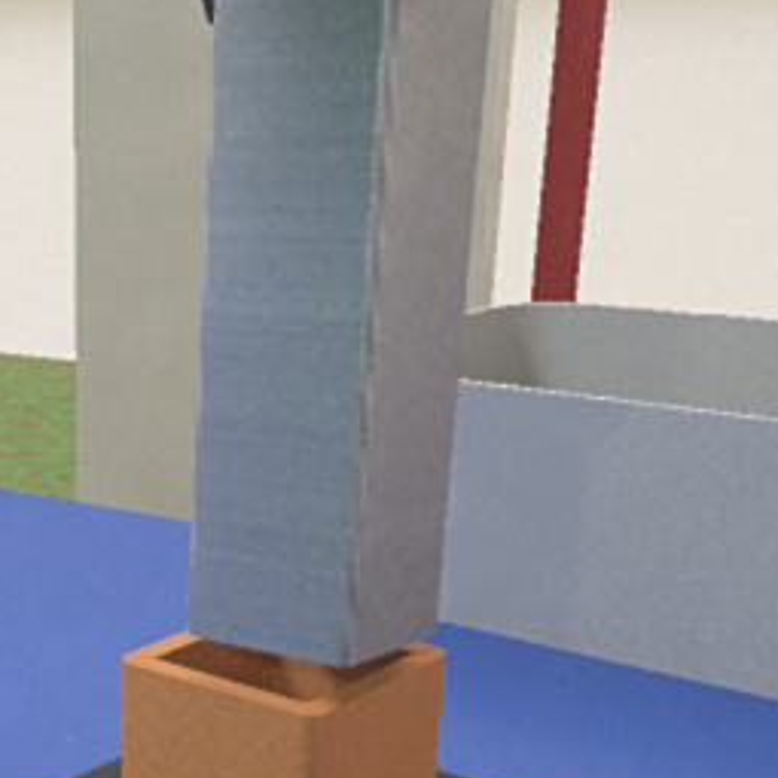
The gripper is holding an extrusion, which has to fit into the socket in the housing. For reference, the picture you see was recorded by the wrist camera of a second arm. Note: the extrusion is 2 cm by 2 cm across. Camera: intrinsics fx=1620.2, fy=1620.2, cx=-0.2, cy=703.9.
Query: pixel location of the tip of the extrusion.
[311, 633]
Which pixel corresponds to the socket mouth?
[284, 655]
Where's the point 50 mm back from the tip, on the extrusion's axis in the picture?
[344, 141]
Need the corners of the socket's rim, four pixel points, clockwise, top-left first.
[152, 658], [264, 613], [416, 652], [307, 703]
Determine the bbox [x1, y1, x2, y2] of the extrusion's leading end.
[181, 603, 440, 668]
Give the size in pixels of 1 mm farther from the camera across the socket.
3.1
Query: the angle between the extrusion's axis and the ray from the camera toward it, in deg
76°
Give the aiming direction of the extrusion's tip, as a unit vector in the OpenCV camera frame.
[-0.01, 0.96, 0.29]
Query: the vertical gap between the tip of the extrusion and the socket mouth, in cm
0.40 cm
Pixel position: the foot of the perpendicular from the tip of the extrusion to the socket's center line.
[285, 621]
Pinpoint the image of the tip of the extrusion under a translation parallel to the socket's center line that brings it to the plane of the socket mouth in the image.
[309, 667]
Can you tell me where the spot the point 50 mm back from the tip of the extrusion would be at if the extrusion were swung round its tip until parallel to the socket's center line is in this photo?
[335, 141]
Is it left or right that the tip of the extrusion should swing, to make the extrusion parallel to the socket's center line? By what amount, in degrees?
right, 1°
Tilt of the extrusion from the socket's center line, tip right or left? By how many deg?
left, 1°
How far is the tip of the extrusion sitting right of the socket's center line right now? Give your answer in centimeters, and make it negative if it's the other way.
0.28
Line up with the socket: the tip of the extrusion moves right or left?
left
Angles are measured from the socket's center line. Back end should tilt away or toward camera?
toward
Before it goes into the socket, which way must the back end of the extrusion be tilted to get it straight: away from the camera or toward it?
The back end must be tilted 5° toward the camera.
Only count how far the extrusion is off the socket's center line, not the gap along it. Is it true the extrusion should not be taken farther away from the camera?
No
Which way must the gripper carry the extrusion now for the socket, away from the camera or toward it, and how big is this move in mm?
Away from the camera, 3.8 mm.
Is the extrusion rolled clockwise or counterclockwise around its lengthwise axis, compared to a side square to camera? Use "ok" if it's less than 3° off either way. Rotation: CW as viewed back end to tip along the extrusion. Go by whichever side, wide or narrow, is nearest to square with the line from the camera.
clockwise
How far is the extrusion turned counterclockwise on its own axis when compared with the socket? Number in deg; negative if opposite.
3
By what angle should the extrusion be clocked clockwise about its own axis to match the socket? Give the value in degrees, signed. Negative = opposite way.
3
